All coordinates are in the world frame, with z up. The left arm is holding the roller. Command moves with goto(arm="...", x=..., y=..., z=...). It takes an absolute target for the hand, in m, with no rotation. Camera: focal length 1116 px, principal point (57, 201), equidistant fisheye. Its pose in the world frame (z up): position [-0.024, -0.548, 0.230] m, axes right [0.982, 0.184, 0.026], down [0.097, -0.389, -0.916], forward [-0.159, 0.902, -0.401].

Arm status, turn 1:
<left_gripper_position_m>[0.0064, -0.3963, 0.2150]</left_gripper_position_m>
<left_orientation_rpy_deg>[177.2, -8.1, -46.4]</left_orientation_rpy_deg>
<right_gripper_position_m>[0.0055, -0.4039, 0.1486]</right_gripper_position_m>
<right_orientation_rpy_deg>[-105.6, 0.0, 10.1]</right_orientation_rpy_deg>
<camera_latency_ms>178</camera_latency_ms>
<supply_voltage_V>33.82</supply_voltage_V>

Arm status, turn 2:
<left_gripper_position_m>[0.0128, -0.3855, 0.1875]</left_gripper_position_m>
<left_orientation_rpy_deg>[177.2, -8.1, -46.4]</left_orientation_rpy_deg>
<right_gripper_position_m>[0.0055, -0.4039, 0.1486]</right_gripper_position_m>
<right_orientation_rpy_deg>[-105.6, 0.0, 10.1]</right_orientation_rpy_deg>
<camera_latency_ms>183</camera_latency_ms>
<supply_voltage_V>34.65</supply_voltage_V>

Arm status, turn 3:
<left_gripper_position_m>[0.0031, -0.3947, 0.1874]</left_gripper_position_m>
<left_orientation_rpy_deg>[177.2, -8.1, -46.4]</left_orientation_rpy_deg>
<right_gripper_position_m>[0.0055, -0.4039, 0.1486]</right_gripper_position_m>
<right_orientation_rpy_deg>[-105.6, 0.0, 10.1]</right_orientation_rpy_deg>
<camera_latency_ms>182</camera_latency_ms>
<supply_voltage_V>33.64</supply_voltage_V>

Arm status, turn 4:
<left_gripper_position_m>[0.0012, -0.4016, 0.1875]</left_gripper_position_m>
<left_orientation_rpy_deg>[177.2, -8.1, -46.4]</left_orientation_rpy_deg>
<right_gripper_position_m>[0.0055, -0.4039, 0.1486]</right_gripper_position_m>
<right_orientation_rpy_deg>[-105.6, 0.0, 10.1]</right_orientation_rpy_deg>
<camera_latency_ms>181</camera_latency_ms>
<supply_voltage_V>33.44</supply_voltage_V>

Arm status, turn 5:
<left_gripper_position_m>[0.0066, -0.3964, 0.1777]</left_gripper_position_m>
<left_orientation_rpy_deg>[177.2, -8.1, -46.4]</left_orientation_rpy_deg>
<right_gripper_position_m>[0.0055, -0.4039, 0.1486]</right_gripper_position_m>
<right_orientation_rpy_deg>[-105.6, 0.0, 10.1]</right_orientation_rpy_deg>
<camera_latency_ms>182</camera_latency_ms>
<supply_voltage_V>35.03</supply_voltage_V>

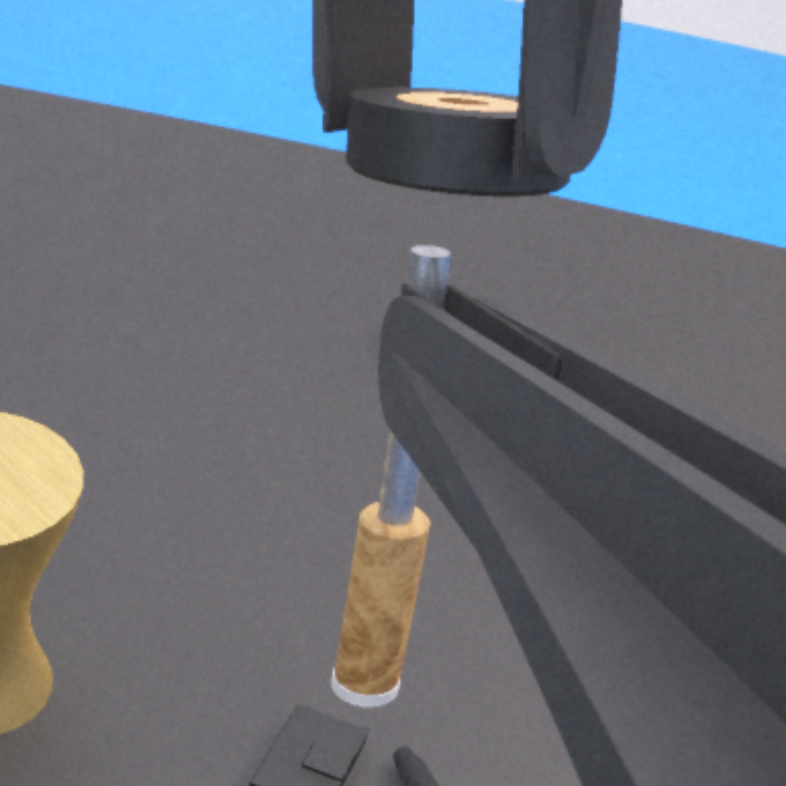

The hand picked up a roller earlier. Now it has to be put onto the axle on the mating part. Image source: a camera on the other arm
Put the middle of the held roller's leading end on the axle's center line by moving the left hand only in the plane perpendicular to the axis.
goto(arm="left", x=0.0033, y=-0.3990, z=0.1780)
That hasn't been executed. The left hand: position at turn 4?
[0.0012, -0.4016, 0.1875]
